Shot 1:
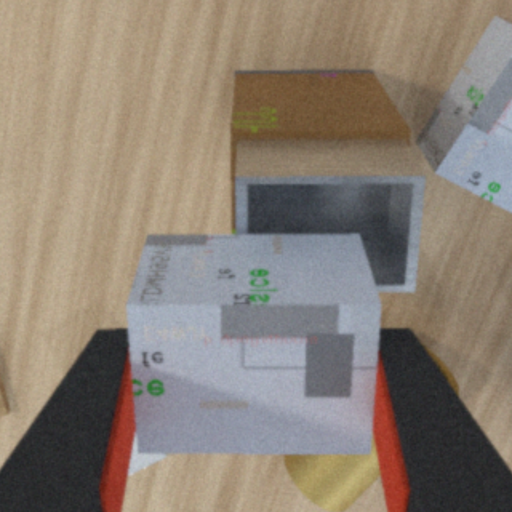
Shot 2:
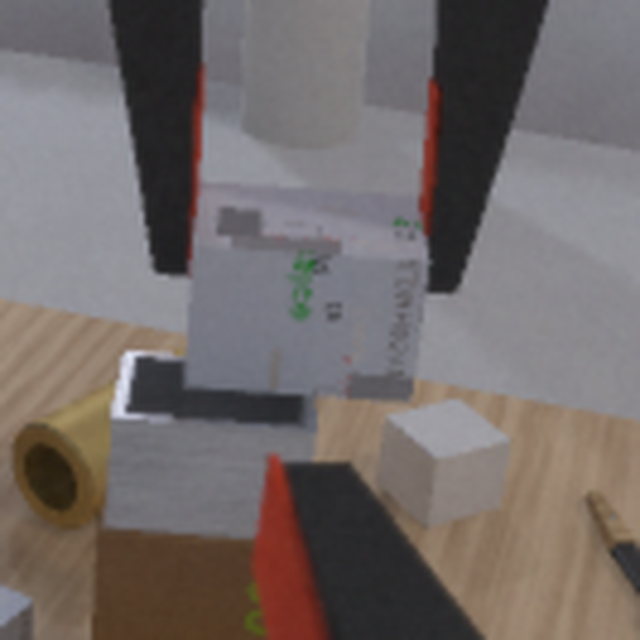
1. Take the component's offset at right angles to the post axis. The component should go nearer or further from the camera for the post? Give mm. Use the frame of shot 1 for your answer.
Nearer, 13.2 mm.

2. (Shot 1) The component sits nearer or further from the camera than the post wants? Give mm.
Further, 13.2 mm.

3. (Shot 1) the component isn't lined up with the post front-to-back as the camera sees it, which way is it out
back, away from the camera

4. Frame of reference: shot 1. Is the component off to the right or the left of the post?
It's off to the left.
